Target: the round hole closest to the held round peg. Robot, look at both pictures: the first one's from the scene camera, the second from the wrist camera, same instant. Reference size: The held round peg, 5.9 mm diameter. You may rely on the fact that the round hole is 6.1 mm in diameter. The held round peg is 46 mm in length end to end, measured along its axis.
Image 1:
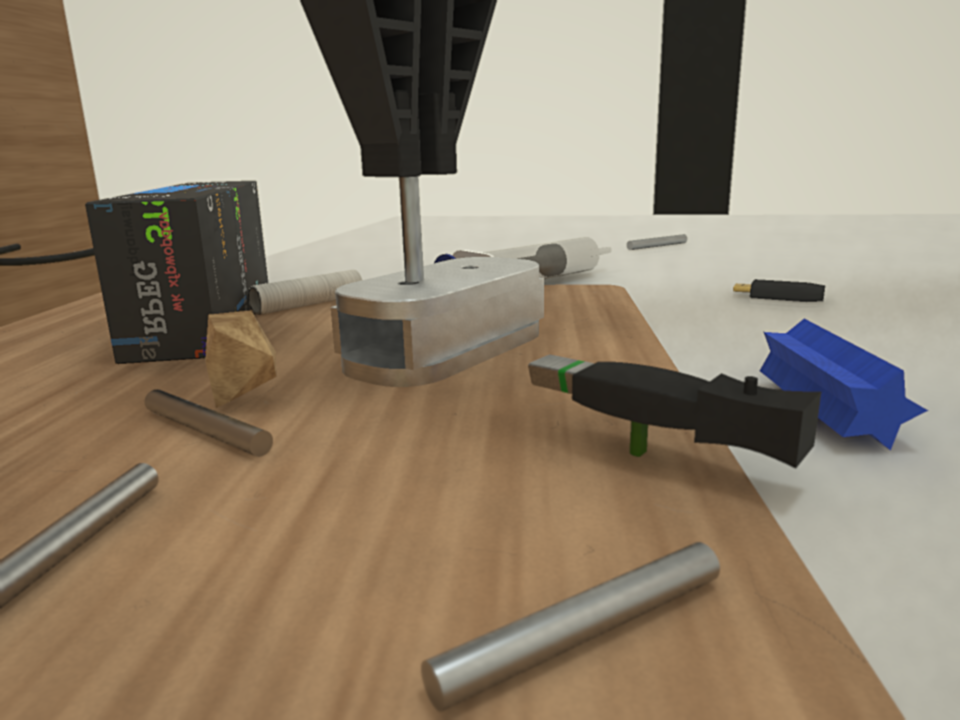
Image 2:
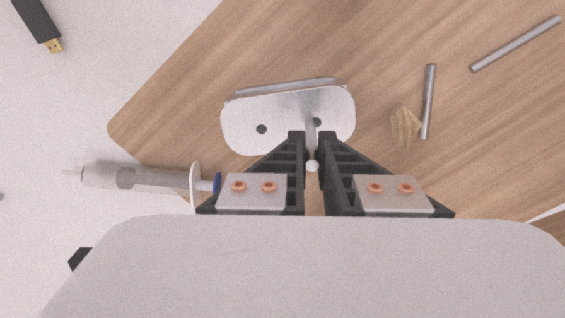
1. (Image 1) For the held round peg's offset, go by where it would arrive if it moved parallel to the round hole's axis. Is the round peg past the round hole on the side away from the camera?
Yes
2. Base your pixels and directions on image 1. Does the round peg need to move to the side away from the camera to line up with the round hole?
No
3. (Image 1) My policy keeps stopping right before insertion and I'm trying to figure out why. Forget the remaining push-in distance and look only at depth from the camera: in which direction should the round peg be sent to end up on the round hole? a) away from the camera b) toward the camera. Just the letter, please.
b
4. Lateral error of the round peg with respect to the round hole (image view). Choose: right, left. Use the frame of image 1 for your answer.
Right
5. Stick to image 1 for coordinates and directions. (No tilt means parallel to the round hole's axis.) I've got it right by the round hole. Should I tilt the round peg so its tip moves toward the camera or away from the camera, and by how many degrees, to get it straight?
Tip away from the camera, 1.7°
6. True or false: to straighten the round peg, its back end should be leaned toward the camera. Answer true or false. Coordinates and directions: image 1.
true
